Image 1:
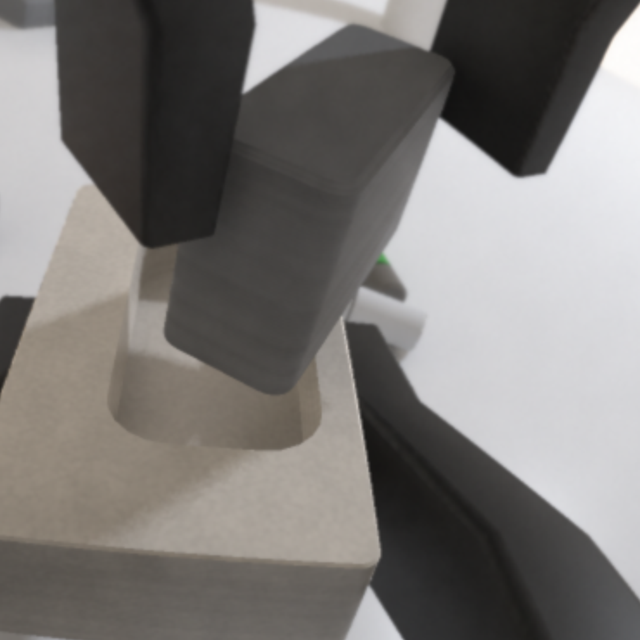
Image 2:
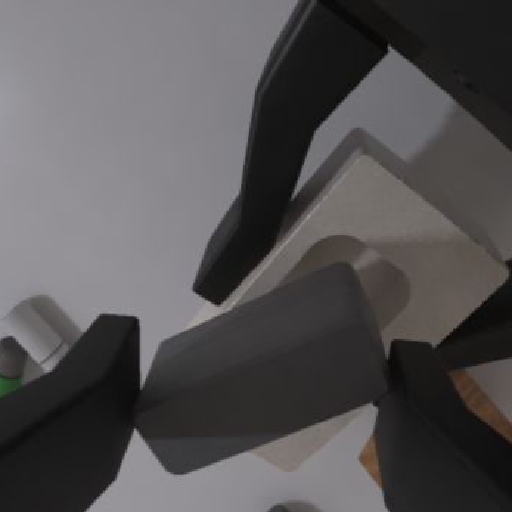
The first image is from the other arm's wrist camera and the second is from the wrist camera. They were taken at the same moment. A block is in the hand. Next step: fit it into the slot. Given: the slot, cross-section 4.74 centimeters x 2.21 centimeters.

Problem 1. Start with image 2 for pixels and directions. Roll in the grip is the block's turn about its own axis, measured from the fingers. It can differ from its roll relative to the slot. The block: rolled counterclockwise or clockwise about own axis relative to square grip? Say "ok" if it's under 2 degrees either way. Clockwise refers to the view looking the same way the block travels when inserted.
Counterclockwise
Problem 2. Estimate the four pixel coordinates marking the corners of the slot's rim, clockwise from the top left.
[334, 220], [425, 288], [272, 434], [187, 386]
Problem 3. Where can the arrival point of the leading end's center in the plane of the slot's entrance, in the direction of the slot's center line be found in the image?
[266, 316]
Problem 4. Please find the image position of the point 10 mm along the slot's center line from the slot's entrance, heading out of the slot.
[300, 372]
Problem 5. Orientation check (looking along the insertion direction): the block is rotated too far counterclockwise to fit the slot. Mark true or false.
False
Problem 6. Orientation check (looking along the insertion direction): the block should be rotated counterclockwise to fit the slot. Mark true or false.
True
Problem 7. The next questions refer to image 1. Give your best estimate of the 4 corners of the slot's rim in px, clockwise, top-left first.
[145, 209], [297, 222], [326, 455], [98, 437]
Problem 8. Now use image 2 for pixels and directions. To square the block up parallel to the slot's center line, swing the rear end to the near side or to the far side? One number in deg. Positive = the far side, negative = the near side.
9
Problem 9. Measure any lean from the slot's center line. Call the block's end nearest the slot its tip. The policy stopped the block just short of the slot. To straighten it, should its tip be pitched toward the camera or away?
Its tip should be pitched toward the camera.
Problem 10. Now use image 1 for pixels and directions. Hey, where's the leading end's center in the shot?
[295, 274]
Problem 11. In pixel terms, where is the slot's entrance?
[218, 307]
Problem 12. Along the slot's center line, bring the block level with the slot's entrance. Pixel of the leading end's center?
[289, 314]
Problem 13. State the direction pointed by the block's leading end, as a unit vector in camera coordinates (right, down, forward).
[-0.13, 0.67, 0.73]
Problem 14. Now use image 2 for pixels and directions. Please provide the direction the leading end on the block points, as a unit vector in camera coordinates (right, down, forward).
[0.09, -0.48, 0.87]
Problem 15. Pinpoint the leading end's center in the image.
[265, 333]
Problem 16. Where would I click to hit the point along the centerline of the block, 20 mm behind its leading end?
[259, 390]
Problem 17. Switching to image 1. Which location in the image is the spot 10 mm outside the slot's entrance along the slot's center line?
[225, 234]
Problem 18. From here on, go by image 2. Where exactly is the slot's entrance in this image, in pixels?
[300, 340]
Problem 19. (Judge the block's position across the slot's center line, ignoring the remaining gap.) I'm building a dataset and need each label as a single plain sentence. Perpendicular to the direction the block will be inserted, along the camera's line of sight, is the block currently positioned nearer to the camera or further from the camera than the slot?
It is positioned nearer to the camera.
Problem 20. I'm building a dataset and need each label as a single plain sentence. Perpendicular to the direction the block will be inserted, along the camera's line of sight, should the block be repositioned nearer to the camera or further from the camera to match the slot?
It should be repositioned further from the camera.
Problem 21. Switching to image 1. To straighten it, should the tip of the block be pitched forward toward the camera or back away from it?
The tip should be pitched forward toward the camera.
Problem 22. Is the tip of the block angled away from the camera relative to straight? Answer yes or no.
yes
